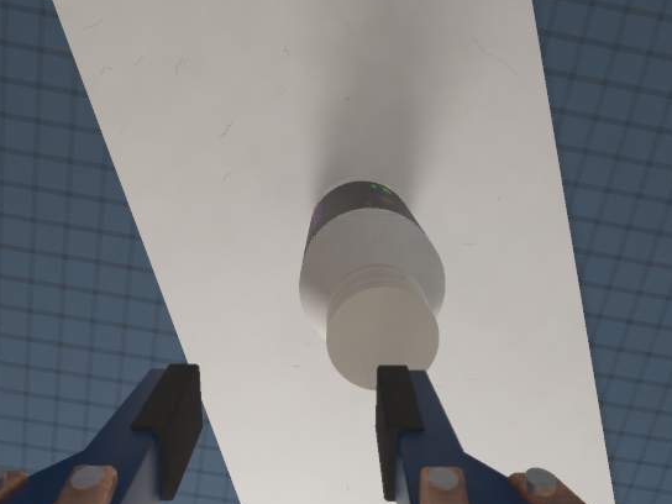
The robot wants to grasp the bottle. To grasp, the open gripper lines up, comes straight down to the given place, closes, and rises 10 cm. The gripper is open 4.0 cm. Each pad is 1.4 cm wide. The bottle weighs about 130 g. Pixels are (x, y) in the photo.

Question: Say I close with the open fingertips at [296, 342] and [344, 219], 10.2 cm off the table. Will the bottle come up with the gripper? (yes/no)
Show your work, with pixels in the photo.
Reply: Way in: clear.
The fingers overlap it by 2.4 cm from their tips.
They meet a corner or a slope.
That's too steep for friction to hold.
Answer: no
